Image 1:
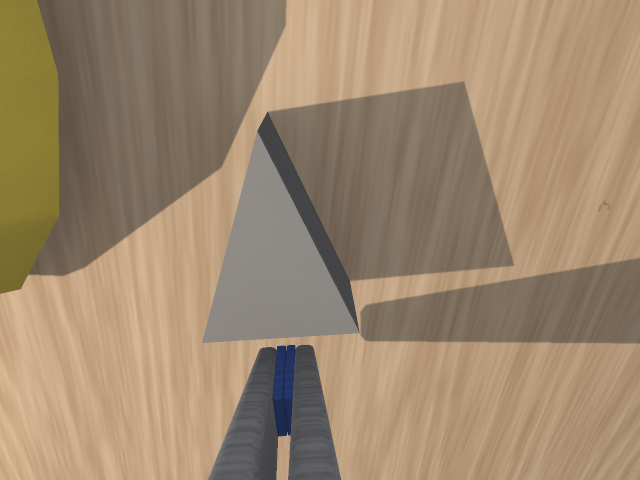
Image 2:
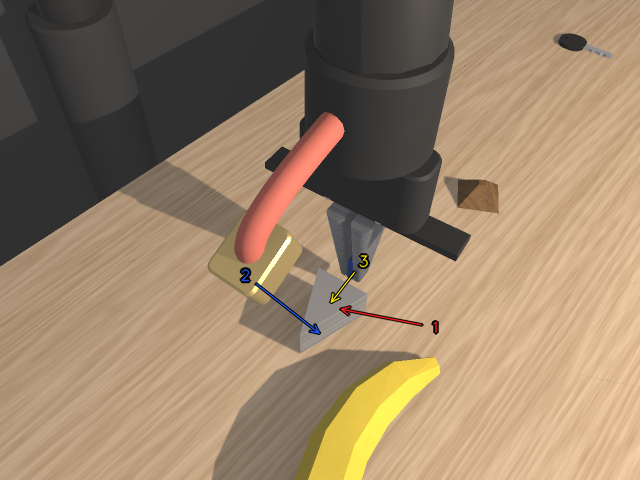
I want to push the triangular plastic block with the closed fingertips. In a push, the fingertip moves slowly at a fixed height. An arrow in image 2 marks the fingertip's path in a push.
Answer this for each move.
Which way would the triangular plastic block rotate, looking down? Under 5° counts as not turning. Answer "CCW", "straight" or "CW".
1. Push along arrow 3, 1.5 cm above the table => straight
